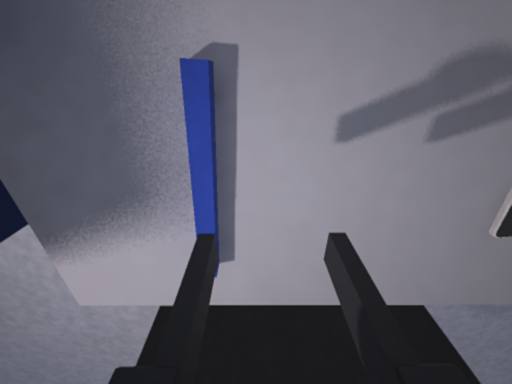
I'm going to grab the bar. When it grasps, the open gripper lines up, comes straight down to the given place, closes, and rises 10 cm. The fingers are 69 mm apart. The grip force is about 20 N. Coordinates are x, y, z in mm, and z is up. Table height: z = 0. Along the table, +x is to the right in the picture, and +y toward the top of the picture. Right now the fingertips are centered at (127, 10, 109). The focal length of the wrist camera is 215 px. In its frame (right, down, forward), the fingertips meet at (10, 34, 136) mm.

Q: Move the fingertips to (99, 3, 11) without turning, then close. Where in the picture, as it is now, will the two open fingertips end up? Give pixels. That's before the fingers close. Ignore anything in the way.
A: (205, 186) and (271, 185)

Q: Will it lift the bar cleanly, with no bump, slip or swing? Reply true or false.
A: false

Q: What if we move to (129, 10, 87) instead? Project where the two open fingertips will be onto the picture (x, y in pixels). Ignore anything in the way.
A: (225, 225) and (320, 224)

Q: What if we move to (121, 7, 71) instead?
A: (217, 215) and (304, 215)

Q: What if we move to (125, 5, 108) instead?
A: (214, 251) and (321, 250)

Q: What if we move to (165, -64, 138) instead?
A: (276, 358) and (377, 357)

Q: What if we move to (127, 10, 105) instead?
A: (218, 242) and (324, 241)

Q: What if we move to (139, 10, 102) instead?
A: (238, 239) and (342, 238)

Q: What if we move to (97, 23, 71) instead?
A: (184, 197) and (275, 197)

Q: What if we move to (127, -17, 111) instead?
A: (219, 279) and (320, 278)
